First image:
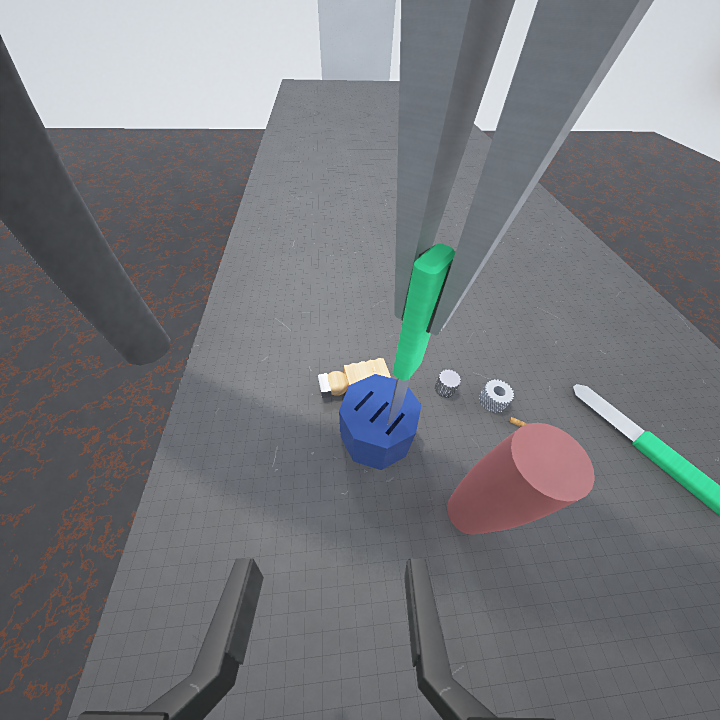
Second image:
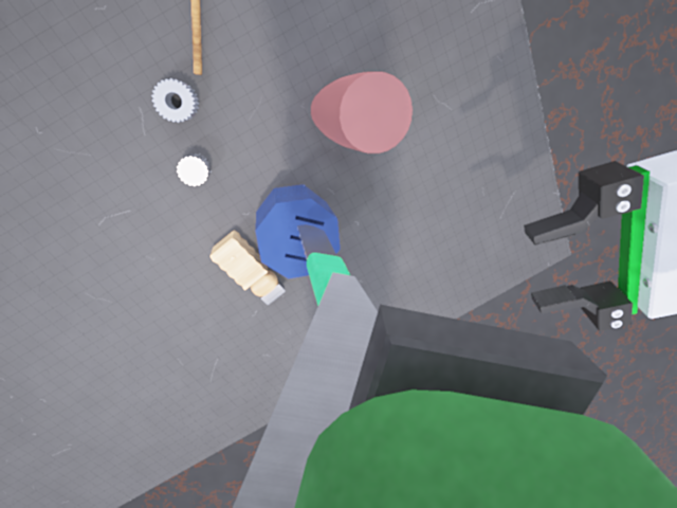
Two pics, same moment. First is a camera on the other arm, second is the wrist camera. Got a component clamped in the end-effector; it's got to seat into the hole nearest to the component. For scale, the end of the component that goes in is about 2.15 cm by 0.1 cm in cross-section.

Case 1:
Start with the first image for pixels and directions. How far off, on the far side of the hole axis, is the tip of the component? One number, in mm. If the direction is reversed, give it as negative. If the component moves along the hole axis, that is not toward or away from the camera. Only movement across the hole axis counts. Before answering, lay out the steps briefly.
The first image: tip at (393, 419), hole at (395, 423)
The second image: tip at (309, 225), hole at (309, 220)
Let g be the gap along the axis, d the offset away from the first image's camera, and s the offset to the right in the first image
s ≈ -2.5 mm
In the first image it looks 2.7 mm out along the axis: 0.45 g + 0.89 d + 0.01 s = 2.7
In the second image it looks -1.7 mm across the axis (right is positive): -0.96 d + 0.28 s = -1.7
Solving: g = 4.0 mm, d = 1.0 mm
Answer: 1.0

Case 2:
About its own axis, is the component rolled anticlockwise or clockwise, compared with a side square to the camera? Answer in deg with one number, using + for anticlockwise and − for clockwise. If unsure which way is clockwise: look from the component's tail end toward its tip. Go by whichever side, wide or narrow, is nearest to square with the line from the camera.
-20

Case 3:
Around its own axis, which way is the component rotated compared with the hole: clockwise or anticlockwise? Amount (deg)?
2° anticlockwise

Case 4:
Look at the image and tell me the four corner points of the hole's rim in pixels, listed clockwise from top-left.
(401, 412), (405, 414), (388, 435), (385, 432)

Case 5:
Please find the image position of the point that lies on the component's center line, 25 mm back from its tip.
(397, 404)

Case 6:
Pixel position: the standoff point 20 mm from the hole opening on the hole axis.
(398, 412)

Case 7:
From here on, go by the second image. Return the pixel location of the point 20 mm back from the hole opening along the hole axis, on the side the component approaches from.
(313, 228)

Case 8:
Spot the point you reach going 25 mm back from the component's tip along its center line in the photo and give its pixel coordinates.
(313, 236)

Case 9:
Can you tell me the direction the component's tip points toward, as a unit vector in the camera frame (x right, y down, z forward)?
[-0.20, -0.39, 0.90]

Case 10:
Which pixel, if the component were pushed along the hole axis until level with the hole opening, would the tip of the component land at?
(308, 223)

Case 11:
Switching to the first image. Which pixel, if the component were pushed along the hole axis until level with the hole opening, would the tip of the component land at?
(392, 421)

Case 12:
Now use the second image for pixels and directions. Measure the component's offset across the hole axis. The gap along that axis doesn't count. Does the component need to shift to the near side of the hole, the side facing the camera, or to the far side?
near
